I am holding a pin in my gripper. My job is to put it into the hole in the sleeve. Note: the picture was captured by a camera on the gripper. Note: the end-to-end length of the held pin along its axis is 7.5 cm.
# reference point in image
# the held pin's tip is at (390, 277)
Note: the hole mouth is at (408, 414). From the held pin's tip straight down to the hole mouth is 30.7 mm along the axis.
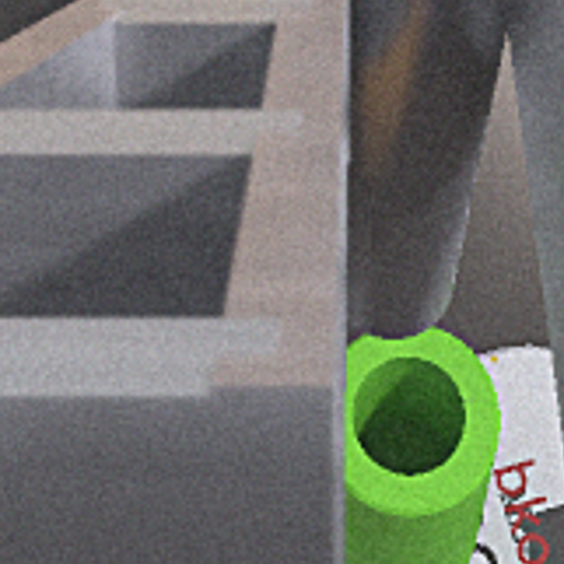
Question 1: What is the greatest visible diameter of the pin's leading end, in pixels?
127 px
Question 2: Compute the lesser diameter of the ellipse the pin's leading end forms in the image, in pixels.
120 px
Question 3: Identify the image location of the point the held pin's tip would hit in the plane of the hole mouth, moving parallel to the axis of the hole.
(384, 411)
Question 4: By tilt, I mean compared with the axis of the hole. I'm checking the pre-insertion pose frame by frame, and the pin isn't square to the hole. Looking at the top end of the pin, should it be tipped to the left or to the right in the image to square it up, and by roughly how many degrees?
To the left, about 2.4°
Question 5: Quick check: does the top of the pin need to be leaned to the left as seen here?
Yes.
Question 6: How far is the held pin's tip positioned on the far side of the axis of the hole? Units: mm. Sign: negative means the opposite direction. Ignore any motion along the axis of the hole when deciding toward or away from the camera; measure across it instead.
0.1
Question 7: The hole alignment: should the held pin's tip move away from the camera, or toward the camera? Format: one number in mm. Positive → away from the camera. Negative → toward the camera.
-0.1
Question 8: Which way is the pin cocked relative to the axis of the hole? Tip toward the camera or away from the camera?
toward
